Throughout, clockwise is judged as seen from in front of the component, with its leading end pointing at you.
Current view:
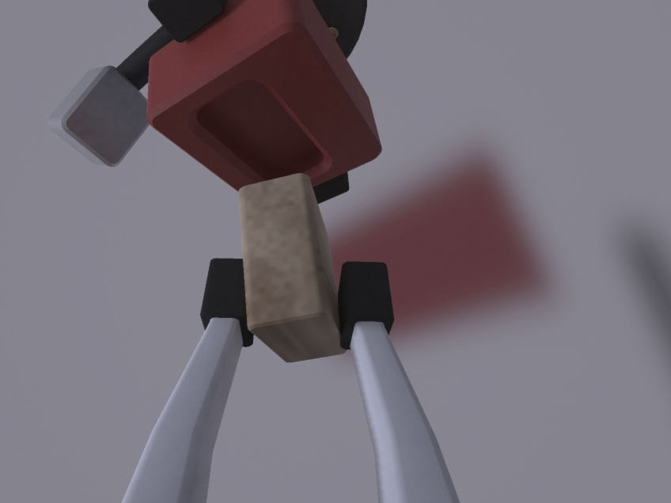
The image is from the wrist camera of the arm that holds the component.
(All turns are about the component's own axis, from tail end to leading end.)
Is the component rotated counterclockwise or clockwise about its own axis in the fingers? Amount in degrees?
clockwise, 13.1°

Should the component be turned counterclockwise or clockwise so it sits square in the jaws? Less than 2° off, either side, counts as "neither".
counterclockwise
